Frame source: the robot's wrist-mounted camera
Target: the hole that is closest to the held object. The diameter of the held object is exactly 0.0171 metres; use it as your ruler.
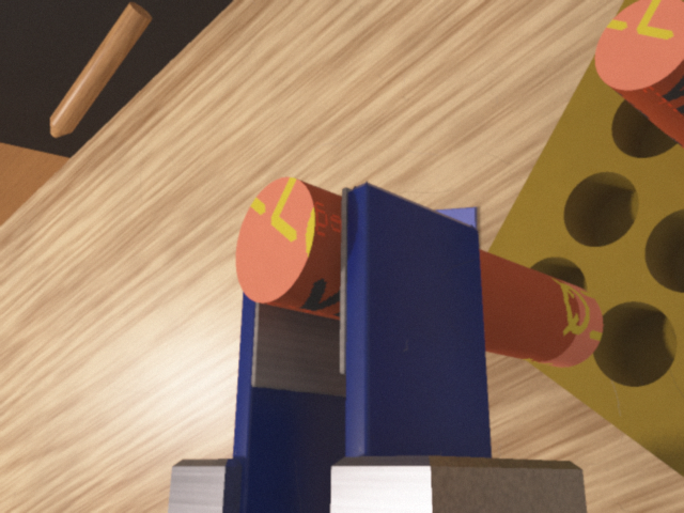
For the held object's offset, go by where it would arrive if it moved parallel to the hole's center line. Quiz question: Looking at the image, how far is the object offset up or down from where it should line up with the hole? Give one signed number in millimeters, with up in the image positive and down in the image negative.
-0.6 mm

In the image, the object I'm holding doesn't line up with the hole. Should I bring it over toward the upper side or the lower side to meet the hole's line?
upper

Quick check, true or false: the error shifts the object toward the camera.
True
